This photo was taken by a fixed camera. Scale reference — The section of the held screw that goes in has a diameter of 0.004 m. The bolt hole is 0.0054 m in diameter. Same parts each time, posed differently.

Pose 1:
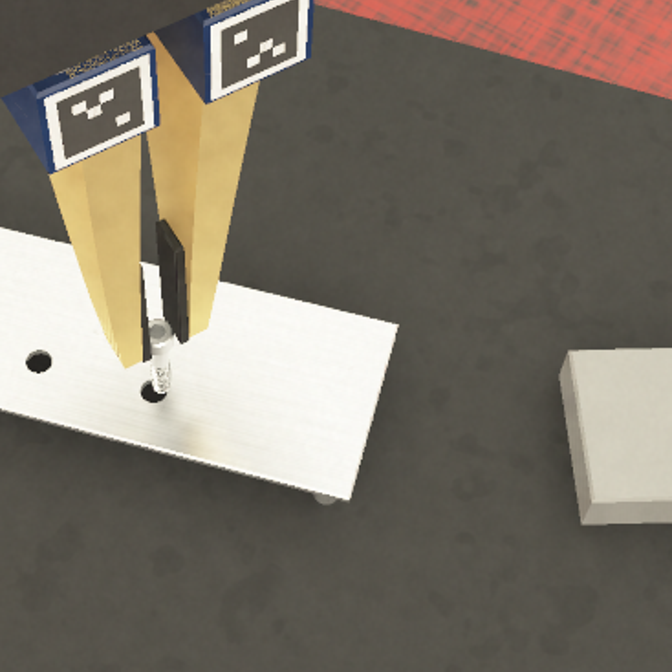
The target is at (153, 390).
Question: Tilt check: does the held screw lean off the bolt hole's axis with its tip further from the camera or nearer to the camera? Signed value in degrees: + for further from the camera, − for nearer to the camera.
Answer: 0

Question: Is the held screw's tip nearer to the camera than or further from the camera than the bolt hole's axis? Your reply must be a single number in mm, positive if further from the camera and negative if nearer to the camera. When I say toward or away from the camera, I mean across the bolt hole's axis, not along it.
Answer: 0

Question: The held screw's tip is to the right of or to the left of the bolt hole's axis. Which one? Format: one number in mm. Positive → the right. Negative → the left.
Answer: 2

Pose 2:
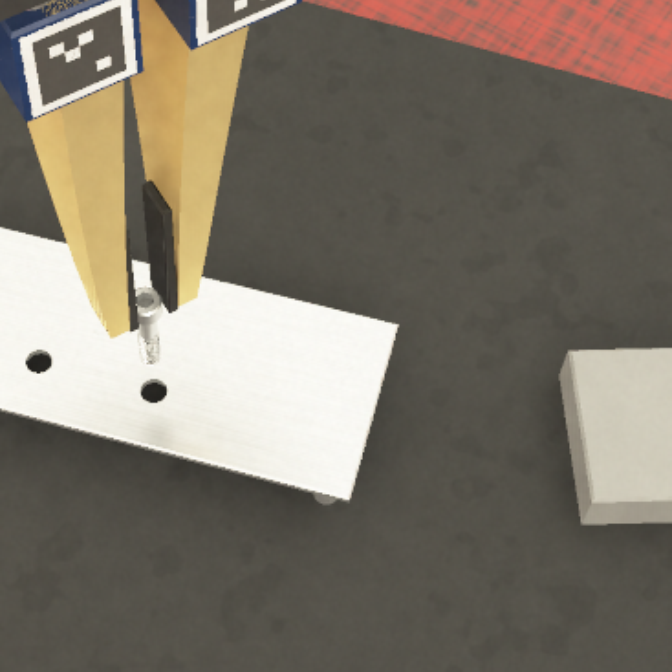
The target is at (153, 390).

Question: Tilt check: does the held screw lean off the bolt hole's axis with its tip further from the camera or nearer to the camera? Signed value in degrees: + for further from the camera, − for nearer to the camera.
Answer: 0

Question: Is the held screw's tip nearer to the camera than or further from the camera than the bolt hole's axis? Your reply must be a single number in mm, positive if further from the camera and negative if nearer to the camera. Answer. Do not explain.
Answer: 0

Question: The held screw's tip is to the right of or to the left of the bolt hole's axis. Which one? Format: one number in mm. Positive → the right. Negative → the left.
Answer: 0

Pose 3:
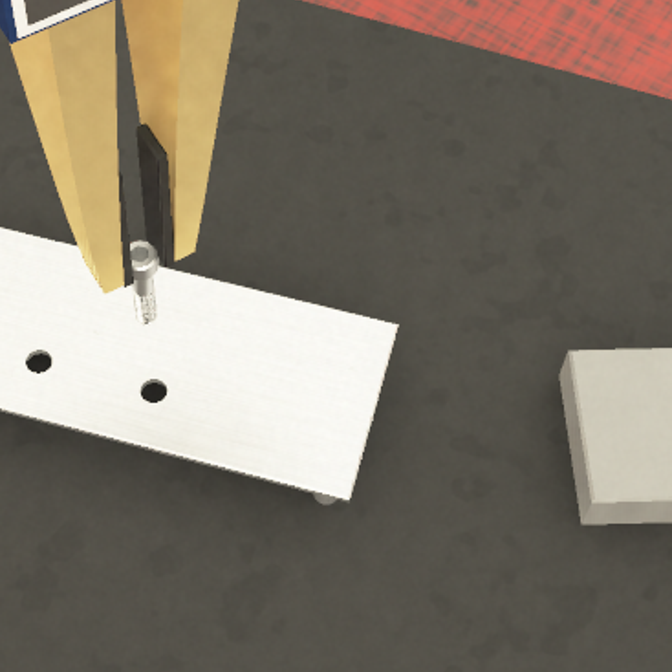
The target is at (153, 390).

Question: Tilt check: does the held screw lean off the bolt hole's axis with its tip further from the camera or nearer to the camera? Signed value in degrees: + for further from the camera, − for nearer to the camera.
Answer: 0

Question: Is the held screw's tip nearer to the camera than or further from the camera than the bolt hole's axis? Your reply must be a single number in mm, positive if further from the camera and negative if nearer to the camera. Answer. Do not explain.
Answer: 0

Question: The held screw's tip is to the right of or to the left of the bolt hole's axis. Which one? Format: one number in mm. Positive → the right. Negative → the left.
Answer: 0

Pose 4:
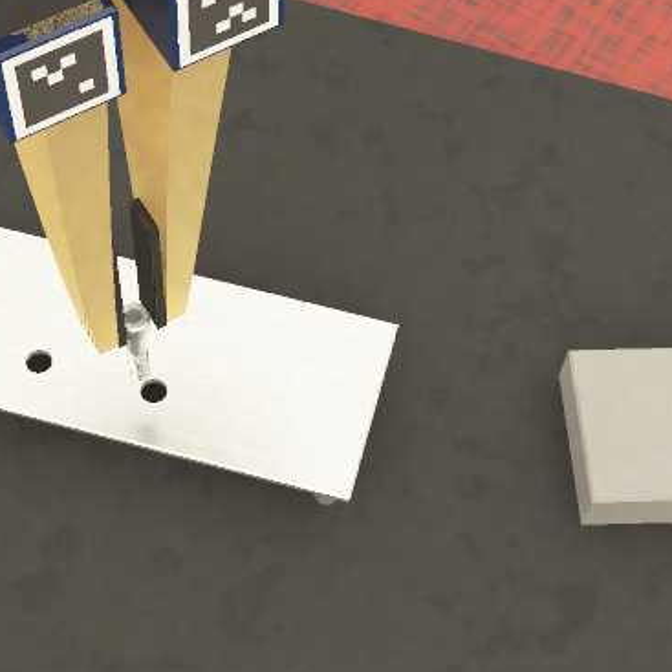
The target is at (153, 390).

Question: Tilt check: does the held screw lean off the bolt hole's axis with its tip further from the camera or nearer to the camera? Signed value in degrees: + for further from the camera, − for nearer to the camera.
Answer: -1

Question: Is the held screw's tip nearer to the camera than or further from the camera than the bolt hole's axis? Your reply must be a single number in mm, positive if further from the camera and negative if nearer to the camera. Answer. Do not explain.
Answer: -2

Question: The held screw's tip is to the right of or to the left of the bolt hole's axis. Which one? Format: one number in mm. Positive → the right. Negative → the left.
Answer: -2

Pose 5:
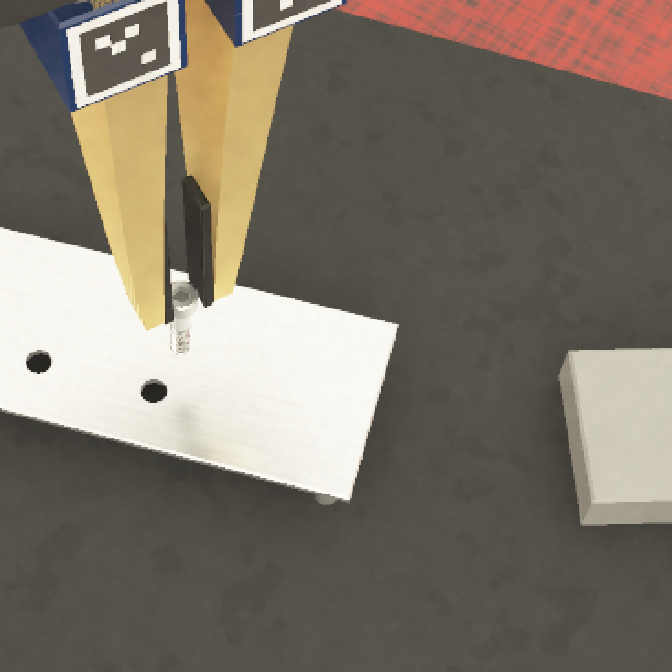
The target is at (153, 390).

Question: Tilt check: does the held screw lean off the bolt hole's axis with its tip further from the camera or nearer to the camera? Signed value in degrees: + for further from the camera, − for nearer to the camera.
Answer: 3

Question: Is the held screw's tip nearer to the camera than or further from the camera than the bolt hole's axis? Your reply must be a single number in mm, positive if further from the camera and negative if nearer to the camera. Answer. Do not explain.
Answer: 3

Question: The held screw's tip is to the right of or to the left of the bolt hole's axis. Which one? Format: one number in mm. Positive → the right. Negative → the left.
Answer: 6

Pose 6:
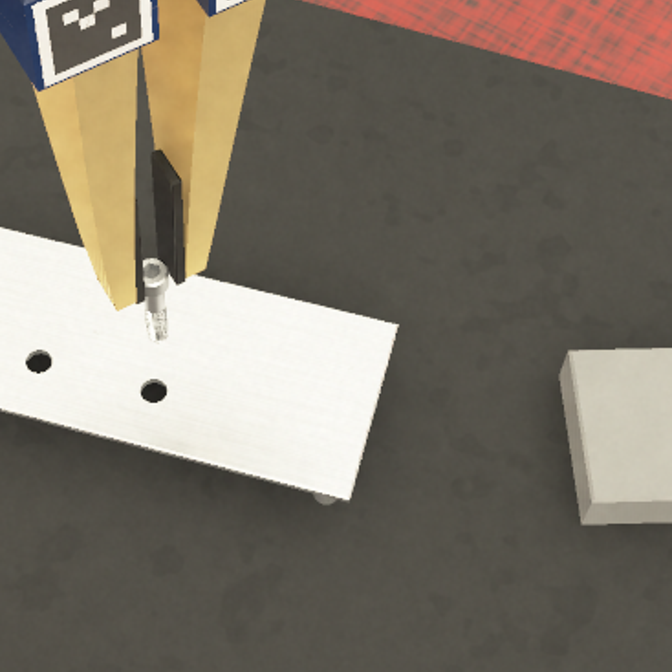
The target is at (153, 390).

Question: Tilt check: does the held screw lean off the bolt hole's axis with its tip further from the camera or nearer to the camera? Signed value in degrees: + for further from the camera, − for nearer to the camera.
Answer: -2

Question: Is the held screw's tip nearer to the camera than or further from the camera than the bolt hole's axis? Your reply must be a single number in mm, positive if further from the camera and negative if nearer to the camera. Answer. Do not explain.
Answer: 0

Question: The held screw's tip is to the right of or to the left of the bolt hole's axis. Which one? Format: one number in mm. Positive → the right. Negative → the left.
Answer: 2

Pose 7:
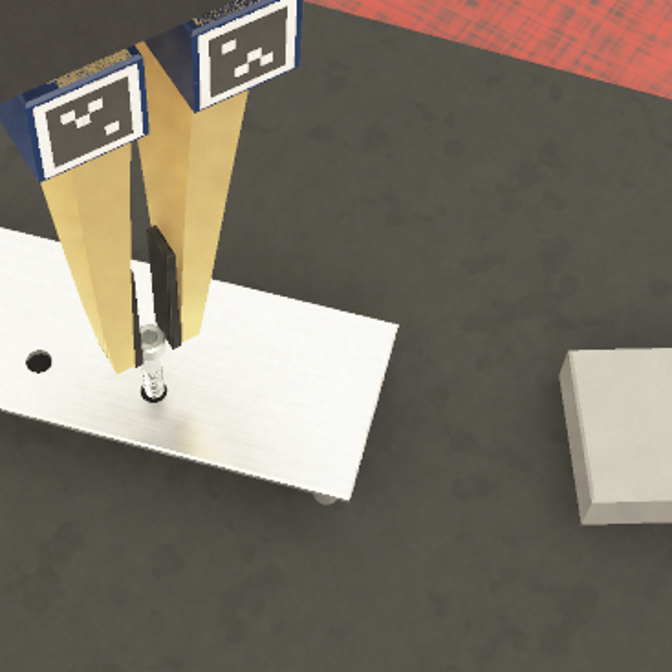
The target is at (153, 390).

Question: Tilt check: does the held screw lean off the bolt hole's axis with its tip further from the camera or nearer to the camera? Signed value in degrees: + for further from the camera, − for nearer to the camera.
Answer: 0

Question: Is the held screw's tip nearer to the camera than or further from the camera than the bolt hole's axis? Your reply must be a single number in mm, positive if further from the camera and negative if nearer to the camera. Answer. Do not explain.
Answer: 0

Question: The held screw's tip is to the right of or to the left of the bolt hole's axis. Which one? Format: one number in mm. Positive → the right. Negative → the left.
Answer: 0

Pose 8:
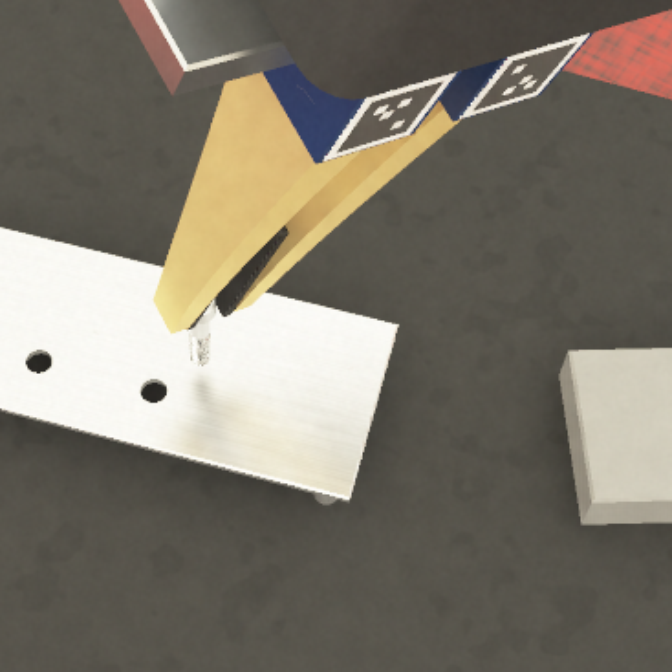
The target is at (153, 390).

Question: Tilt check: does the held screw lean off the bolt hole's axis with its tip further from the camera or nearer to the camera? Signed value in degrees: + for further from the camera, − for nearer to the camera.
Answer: -2

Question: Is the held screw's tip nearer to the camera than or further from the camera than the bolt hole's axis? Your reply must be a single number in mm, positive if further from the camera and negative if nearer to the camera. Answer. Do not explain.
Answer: 4

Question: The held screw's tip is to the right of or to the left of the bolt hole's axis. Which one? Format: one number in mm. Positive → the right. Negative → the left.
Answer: 10
